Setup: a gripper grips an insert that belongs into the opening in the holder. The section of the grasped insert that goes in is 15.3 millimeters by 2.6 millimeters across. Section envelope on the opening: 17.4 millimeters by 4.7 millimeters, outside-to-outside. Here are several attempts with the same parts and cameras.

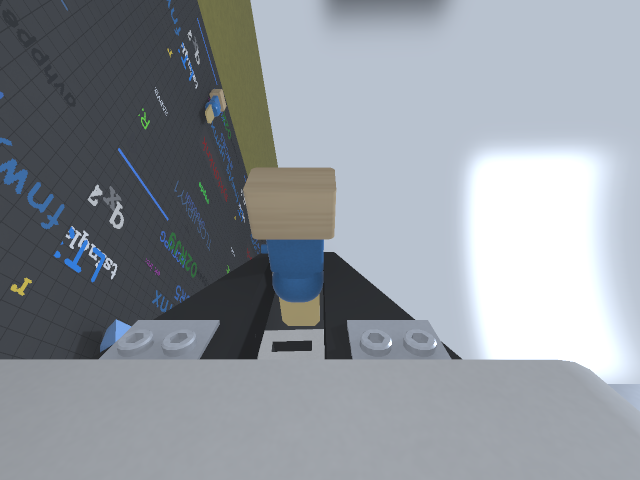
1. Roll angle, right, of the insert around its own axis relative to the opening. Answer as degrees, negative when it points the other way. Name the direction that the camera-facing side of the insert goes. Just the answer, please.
-1.3
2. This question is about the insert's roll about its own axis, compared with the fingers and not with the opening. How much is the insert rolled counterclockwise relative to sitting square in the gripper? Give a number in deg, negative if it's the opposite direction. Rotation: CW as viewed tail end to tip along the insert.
0.0
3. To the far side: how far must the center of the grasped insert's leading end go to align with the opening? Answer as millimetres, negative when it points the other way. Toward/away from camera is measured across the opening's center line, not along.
-3
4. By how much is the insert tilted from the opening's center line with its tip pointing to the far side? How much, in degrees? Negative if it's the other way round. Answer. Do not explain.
-2.2
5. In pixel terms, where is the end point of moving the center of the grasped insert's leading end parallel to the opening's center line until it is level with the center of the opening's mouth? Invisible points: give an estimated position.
(303, 337)

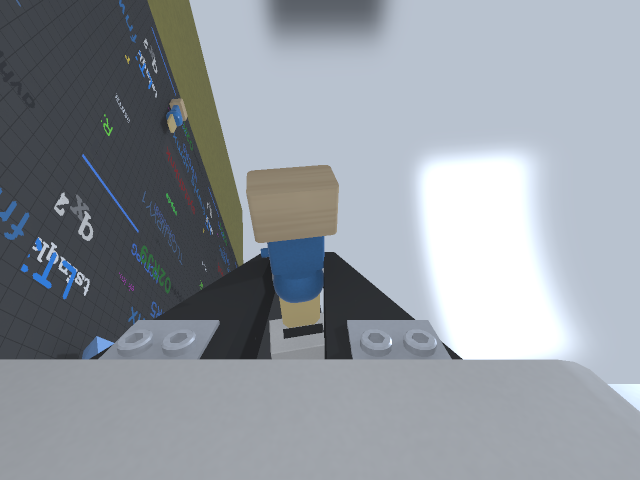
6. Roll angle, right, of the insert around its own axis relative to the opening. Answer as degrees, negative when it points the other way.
0.0
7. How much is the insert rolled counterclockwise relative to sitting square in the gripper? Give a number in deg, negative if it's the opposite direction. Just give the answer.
10.1
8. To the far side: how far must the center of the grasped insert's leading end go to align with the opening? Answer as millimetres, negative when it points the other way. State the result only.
0
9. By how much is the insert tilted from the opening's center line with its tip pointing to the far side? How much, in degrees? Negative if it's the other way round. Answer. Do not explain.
0.0
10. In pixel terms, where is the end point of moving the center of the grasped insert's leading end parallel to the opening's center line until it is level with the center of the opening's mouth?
(302, 330)

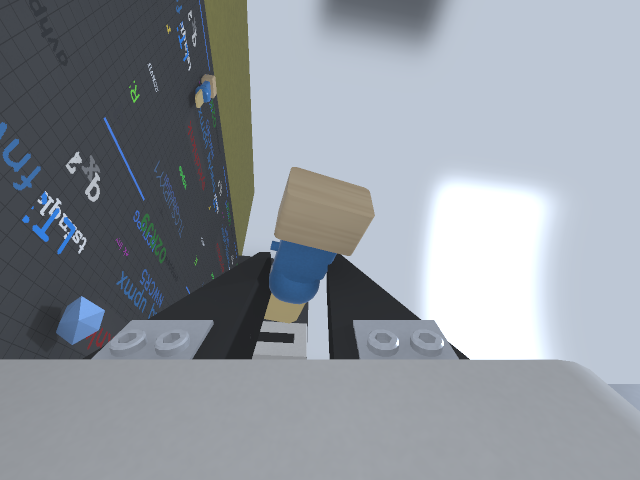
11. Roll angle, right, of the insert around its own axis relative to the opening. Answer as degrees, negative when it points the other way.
-1.7
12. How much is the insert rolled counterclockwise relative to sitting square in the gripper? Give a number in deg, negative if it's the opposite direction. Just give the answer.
-0.6
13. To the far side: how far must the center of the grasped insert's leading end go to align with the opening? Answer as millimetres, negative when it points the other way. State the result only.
-2
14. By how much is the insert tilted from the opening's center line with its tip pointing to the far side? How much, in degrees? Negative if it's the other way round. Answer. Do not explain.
2.1
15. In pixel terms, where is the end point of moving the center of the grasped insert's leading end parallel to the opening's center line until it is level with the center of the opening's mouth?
(275, 333)

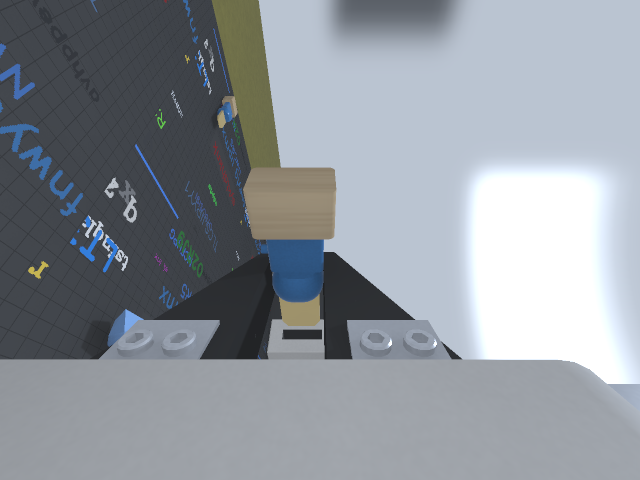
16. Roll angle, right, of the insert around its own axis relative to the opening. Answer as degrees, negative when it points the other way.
0.0
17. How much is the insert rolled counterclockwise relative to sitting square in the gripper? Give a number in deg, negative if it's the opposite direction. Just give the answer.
0.0
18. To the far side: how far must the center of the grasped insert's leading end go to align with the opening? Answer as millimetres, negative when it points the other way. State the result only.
0
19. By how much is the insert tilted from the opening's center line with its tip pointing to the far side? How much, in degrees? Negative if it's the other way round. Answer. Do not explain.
0.0
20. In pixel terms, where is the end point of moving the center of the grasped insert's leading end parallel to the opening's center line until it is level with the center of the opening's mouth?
(302, 334)

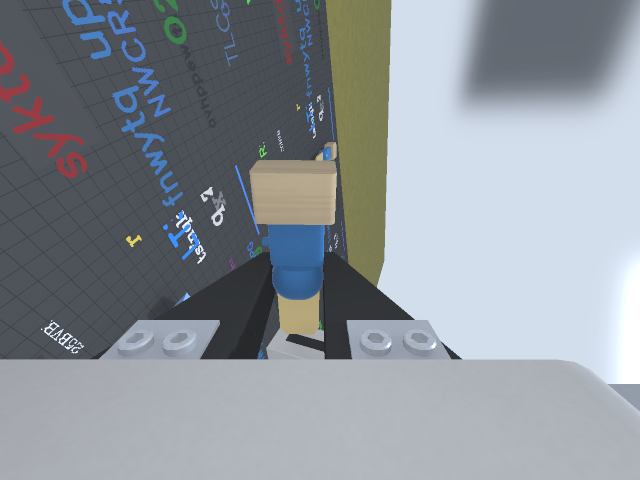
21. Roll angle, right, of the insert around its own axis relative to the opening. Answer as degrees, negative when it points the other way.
21.3
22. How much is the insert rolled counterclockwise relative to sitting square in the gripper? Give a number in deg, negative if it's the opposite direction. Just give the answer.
-0.3
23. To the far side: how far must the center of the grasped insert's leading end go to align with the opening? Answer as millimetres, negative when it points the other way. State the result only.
-1
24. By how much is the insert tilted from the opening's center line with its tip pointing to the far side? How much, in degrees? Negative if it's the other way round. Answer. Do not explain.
1.2
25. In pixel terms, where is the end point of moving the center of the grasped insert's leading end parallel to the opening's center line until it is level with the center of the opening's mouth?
(300, 339)

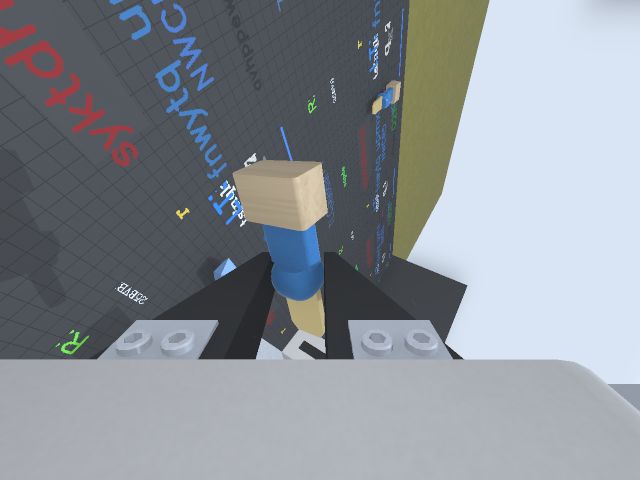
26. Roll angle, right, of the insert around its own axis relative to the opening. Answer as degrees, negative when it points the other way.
3.1
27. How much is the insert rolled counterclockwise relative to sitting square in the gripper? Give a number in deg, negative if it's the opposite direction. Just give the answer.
-32.0
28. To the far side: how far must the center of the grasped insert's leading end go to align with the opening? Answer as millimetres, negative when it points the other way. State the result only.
1
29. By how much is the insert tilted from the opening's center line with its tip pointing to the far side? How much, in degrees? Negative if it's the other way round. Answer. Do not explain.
-14.5
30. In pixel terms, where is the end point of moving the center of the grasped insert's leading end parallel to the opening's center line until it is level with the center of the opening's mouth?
(314, 356)

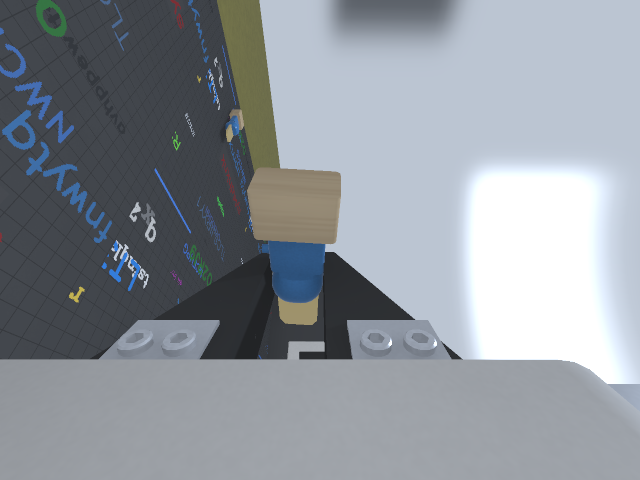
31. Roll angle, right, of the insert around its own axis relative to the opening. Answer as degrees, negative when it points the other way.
-2.6
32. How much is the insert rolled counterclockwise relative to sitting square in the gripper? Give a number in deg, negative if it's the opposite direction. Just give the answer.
-2.6
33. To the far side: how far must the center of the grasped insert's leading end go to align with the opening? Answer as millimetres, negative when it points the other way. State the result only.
0
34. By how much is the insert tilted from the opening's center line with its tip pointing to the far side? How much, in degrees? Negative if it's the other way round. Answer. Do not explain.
1.5
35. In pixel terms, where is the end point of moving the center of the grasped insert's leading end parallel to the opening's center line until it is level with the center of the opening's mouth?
(301, 357)

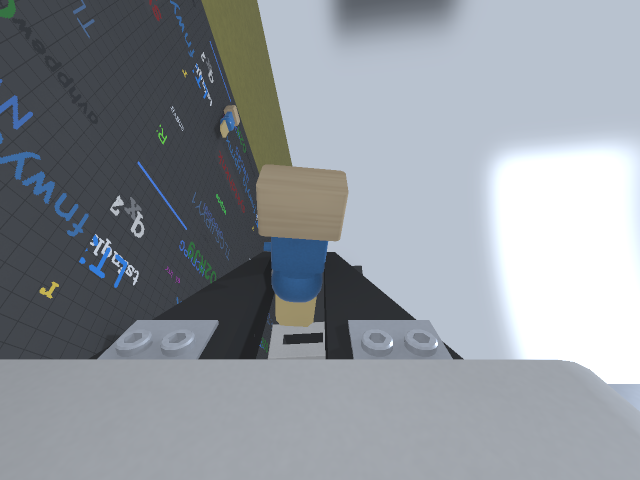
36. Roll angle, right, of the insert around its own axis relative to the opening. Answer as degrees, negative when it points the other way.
0.0
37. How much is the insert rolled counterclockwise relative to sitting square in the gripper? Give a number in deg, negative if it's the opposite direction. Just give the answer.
0.0
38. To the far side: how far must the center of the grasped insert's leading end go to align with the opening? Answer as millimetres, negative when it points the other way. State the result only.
-3
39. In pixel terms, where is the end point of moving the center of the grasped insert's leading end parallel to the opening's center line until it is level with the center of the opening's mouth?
(297, 334)
